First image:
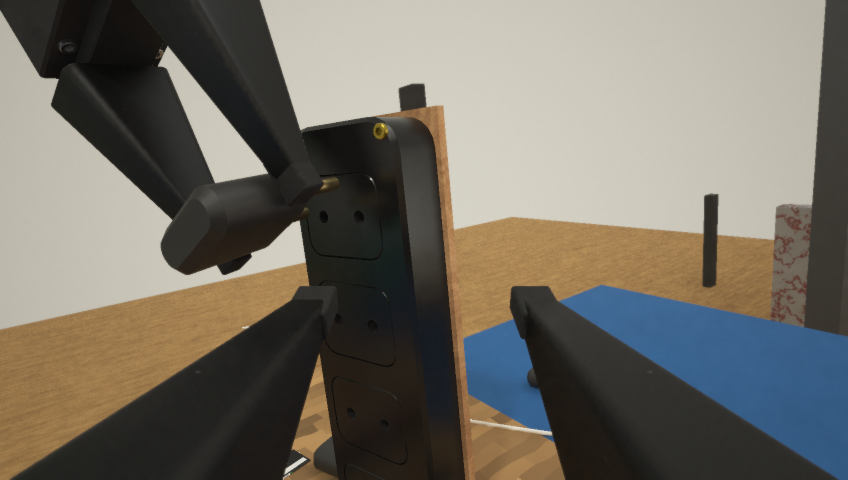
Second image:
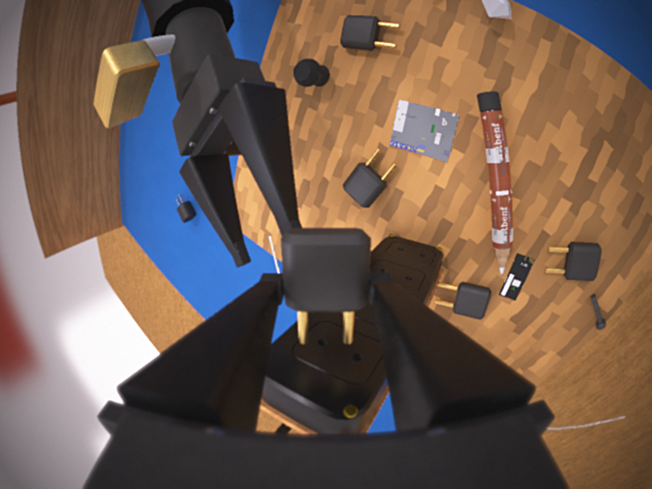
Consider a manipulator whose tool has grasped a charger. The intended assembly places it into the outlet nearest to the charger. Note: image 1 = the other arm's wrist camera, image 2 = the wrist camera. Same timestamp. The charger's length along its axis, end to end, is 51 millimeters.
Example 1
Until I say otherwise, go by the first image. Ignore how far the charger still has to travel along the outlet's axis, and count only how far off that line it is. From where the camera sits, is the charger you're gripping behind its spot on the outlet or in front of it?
In front
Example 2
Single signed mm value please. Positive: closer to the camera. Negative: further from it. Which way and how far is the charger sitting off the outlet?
4
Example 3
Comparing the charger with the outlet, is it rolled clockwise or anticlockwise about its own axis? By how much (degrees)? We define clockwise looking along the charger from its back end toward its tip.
anticlockwise, 31 degrees
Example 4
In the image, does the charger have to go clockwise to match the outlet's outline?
Yes.
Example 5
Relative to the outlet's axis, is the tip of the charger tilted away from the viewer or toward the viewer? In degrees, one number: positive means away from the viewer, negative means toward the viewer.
5
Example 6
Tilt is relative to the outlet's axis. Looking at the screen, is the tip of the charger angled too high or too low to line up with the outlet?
Too high
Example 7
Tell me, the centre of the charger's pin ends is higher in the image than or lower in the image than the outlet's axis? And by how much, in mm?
higher, 8 mm
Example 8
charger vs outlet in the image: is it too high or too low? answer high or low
high
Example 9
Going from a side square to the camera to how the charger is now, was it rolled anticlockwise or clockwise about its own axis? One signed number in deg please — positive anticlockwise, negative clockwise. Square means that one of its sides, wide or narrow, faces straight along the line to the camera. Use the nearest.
21
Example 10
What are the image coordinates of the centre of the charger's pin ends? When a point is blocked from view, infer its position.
(320, 198)
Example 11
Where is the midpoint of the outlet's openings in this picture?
(340, 217)
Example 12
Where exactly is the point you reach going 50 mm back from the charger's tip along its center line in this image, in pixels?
(185, 235)
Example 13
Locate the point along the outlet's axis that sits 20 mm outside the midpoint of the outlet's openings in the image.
(297, 227)
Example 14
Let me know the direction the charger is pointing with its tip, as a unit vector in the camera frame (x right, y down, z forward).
[0.51, -0.27, 0.82]
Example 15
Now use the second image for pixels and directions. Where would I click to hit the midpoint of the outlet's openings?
(339, 349)
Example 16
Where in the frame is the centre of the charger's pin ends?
(325, 341)
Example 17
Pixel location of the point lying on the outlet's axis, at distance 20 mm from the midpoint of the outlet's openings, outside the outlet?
(343, 318)
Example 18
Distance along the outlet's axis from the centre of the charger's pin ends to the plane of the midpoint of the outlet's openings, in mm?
11 mm
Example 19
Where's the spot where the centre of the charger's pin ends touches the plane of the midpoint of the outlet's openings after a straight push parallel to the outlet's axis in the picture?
(324, 358)
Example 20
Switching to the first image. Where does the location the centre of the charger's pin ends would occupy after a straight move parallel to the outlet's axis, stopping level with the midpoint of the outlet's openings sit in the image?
(343, 193)
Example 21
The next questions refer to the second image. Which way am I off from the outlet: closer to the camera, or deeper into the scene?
Closer to the camera.
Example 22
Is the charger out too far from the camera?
No
